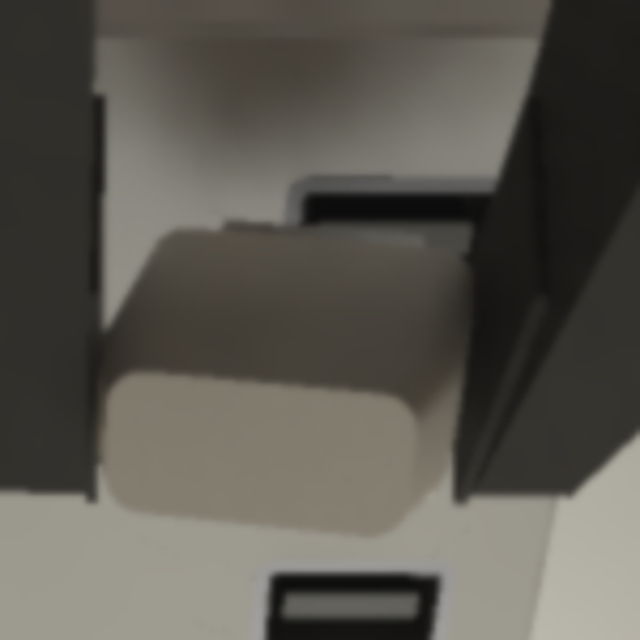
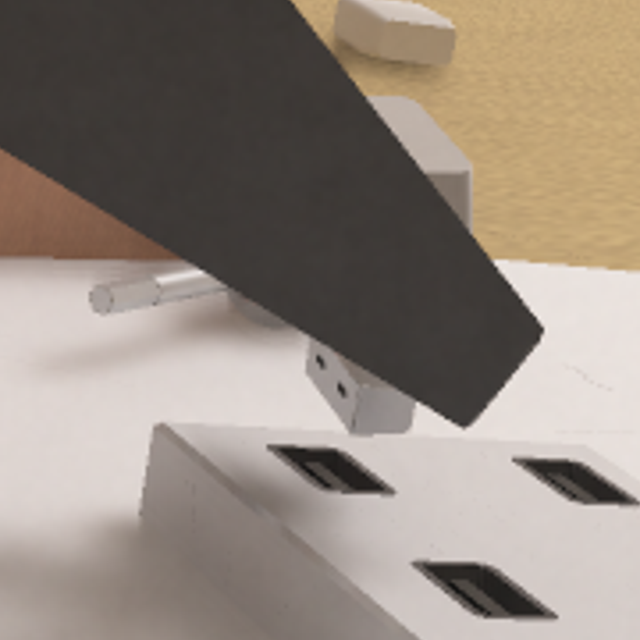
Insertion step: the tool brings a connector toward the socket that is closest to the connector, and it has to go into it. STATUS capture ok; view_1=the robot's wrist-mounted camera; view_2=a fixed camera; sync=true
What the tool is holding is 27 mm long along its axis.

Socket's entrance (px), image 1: (396, 244)
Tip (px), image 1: (319, 278)
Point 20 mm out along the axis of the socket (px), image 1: (438, 395)
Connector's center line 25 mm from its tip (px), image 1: (263, 437)
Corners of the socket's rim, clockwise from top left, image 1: (302, 191), (502, 192), (486, 295), (293, 294)
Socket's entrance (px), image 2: (330, 469)
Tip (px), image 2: (356, 402)
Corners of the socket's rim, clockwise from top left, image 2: (274, 447), (335, 450), (388, 492), (326, 489)
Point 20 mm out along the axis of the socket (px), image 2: (367, 267)
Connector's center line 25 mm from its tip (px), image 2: (402, 158)
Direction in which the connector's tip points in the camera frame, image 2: [-0.17, 0.80, 0.57]
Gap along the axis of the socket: 8.4 mm
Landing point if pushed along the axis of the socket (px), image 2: (340, 488)
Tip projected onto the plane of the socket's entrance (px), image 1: (307, 219)
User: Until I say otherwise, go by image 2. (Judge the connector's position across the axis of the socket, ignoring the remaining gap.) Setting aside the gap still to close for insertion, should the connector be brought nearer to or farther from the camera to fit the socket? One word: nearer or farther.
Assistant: farther
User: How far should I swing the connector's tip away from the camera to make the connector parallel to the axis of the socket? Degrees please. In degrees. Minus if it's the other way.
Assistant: -13.8
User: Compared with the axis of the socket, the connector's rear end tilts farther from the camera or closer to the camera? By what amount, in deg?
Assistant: Closer, 13.8°
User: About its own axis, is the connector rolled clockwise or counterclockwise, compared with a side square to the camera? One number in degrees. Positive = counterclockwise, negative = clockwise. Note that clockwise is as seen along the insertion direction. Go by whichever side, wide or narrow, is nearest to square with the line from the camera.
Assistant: 27.3
